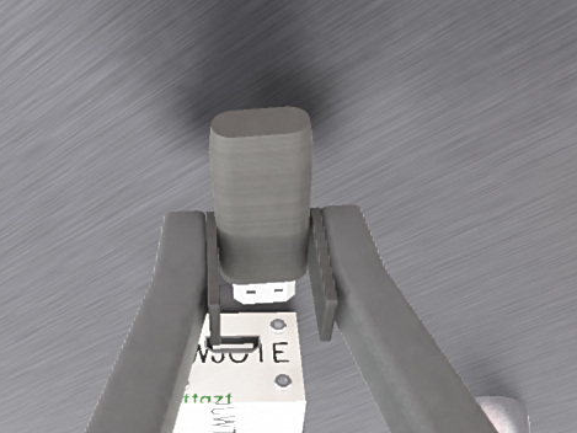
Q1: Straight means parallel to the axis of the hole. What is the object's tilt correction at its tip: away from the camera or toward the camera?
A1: The tip needs 2° toward the camera.

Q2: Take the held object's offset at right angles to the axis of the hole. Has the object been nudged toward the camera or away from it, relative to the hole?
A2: Toward it

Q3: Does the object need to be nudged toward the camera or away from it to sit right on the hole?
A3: Away from it

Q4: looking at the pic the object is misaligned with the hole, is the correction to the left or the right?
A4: to the left

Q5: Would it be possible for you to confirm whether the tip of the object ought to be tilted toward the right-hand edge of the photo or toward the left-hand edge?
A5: It ought to be tilted toward the left-hand edge.

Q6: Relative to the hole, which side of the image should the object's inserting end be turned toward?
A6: Left

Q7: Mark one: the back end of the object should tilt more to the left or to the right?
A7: right
